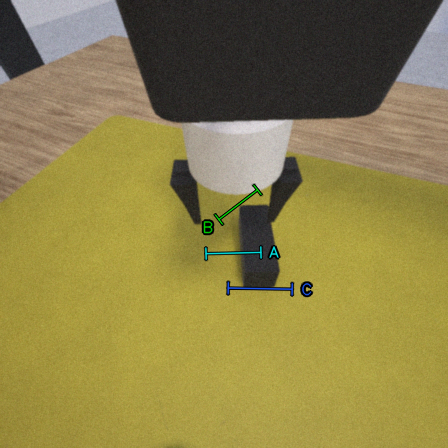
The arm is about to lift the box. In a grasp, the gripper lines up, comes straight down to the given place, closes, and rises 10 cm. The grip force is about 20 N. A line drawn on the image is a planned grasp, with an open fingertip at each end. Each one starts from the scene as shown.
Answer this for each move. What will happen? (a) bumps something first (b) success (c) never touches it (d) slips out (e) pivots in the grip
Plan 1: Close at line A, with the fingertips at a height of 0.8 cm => a
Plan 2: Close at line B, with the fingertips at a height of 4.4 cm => c
